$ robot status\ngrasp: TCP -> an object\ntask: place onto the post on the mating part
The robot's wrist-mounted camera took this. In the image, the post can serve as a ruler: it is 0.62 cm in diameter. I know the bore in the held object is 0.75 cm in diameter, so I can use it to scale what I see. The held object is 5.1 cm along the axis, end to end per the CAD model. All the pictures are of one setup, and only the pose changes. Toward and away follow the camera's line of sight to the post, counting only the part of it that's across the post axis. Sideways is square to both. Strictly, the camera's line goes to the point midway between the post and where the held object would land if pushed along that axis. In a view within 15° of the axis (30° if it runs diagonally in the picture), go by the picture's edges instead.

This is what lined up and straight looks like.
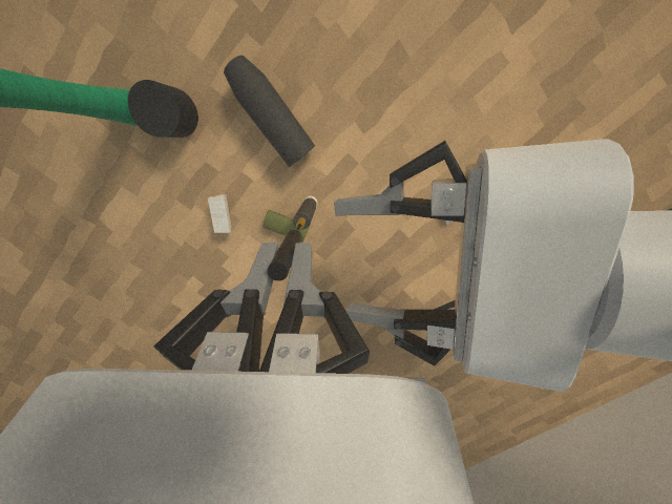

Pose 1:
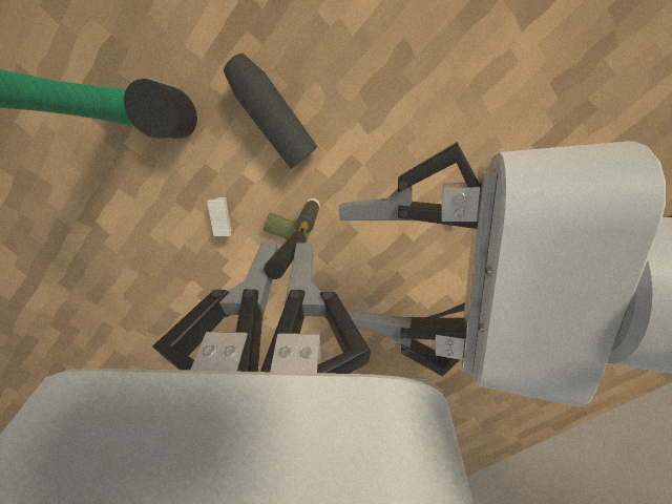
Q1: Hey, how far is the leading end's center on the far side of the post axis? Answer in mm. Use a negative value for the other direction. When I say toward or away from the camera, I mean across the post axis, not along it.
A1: 0.1
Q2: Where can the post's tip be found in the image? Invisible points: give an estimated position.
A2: (300, 233)

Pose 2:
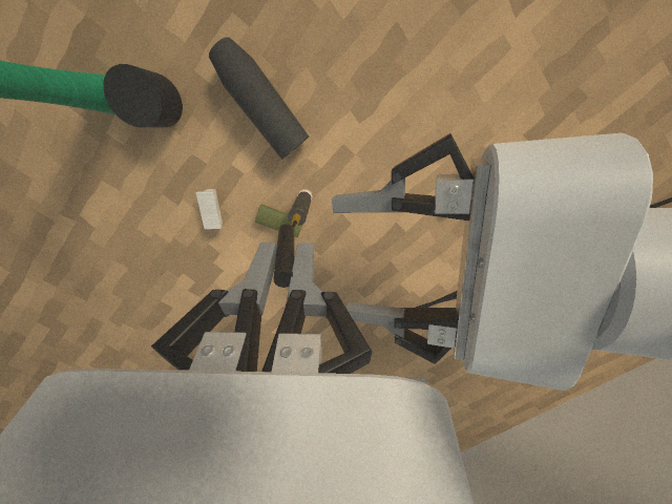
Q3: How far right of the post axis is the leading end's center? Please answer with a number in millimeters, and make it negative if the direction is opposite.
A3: -3.3
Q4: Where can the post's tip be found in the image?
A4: (293, 226)

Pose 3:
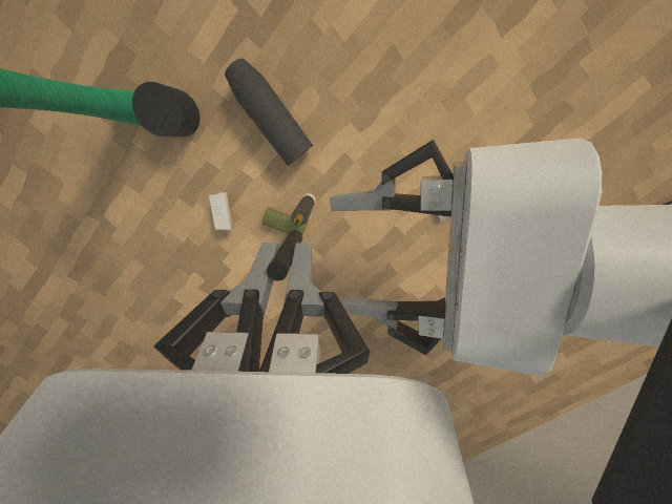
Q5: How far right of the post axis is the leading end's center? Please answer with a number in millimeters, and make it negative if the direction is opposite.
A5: 3.6
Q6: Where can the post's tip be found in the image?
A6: (296, 224)

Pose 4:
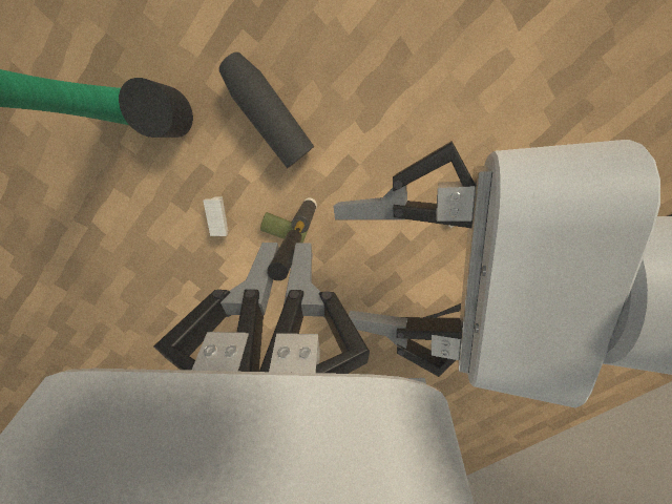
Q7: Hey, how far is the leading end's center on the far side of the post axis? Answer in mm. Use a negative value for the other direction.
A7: -0.2
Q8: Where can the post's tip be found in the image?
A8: (296, 233)

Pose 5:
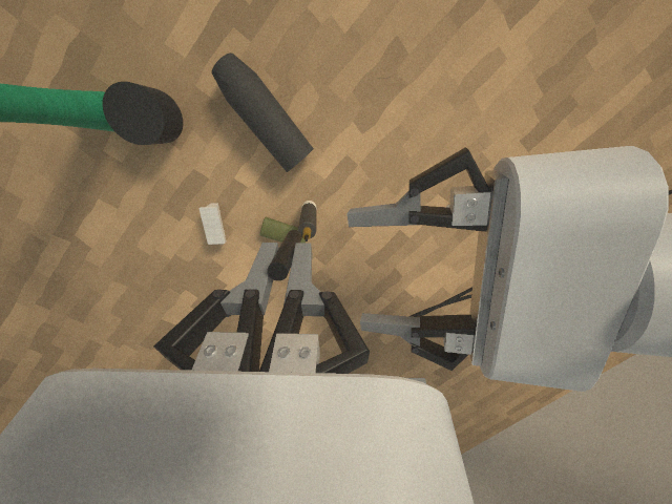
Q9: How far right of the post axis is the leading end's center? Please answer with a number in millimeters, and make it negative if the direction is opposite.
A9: -8.4
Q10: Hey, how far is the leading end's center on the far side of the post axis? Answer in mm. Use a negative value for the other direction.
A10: -3.1
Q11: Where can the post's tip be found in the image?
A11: (306, 240)

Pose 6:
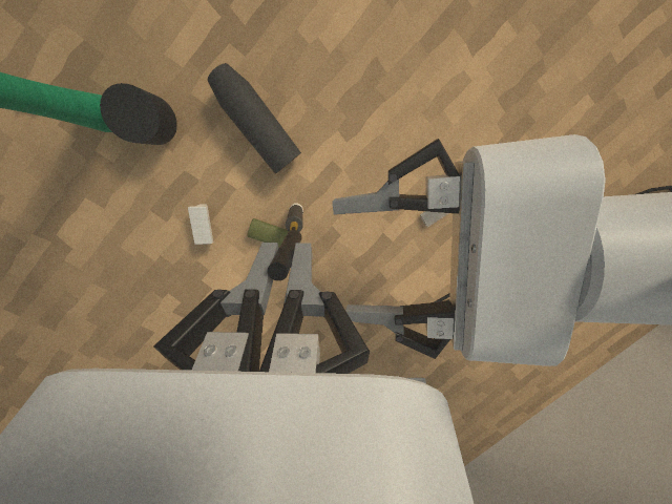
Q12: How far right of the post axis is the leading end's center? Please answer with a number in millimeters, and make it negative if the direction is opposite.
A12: 1.3
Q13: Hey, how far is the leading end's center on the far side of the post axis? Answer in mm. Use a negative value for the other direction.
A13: -0.3
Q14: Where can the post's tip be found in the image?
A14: (293, 231)

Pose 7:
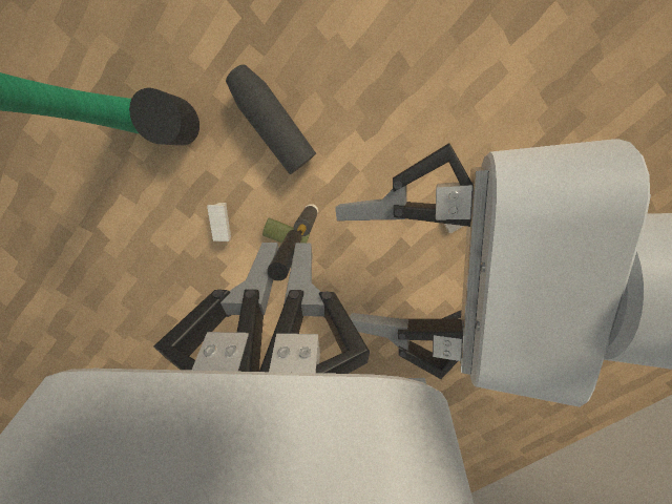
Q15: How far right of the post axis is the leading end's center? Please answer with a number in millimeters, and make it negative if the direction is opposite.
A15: -2.0
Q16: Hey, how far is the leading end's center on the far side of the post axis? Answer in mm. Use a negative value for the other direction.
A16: -1.4
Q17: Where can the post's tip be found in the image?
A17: (298, 235)
